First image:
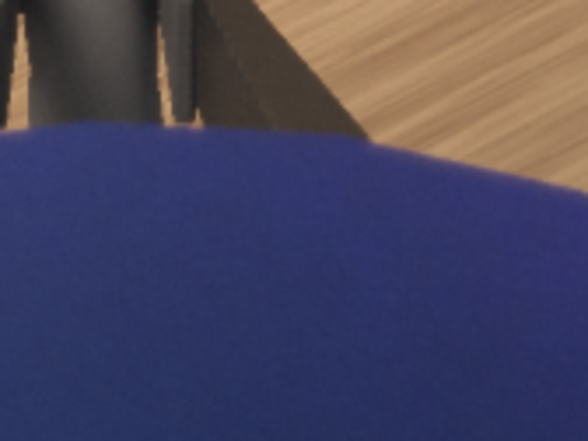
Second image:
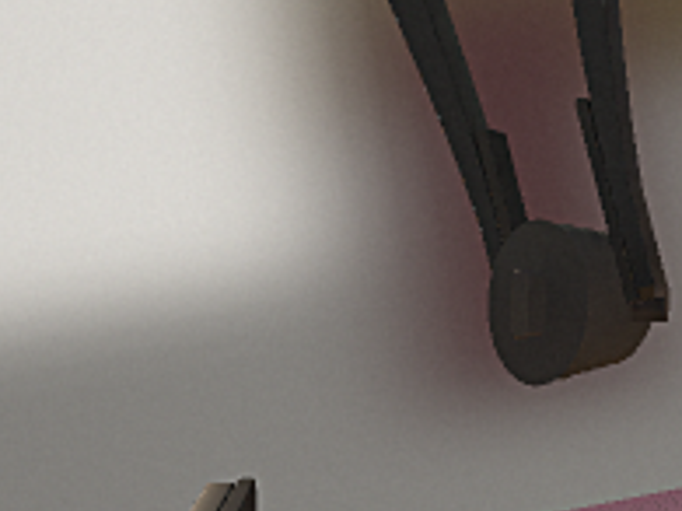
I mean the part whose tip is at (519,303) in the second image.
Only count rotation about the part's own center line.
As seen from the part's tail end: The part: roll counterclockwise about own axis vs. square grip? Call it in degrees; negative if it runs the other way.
+17
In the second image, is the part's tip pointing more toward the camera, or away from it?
Toward
